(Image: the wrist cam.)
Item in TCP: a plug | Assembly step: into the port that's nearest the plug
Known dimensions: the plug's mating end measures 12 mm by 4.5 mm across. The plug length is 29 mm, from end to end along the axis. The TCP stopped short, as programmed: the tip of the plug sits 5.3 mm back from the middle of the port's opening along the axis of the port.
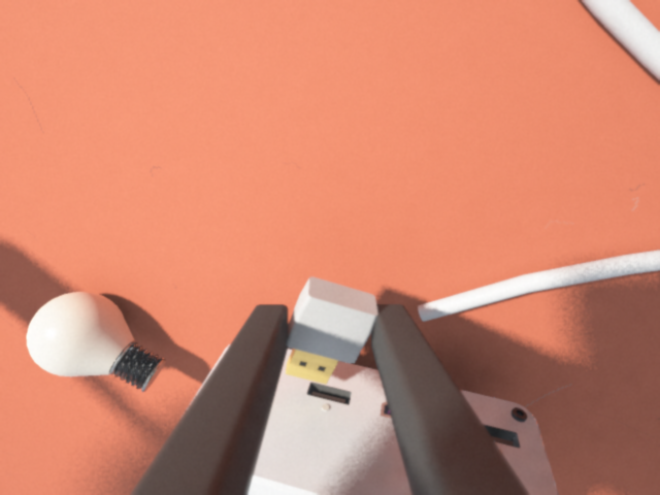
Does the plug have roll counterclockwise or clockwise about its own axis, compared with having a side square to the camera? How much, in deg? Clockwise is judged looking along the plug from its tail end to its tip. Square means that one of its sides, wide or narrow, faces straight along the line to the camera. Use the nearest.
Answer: Counterclockwise, 17 degrees

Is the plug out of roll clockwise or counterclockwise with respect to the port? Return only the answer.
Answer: Counterclockwise

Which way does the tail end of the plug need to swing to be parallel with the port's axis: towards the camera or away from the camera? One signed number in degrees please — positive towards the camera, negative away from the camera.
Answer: 0

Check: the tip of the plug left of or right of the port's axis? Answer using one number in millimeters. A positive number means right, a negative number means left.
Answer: -7
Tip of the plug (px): (306, 373)
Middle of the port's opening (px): (329, 393)
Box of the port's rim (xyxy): [306, 381, 352, 405]
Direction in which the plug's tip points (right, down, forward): [-0.34, 0.81, 0.48]
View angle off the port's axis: 40 degrees
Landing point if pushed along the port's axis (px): (304, 386)
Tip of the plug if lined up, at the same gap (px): (331, 380)
